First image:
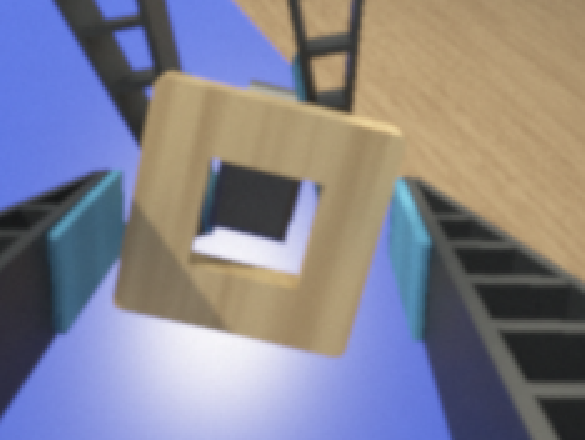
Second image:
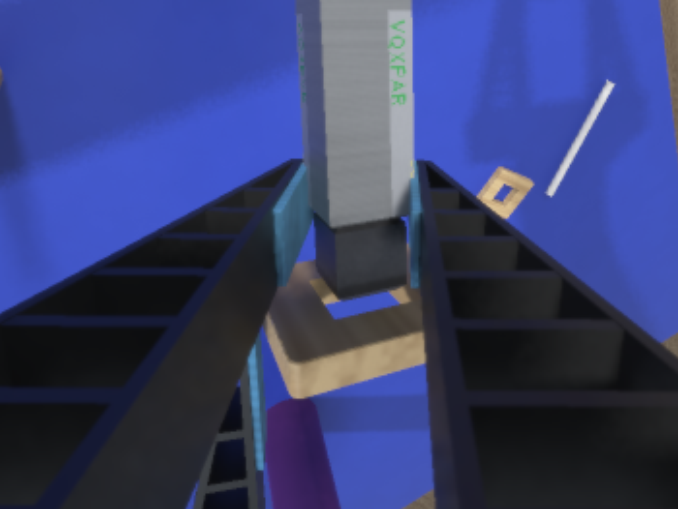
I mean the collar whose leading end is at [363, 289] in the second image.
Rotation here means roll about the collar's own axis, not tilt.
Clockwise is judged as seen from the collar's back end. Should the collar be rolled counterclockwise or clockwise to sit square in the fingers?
counterclockwise

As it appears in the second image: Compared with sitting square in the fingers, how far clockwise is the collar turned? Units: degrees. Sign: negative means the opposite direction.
-13
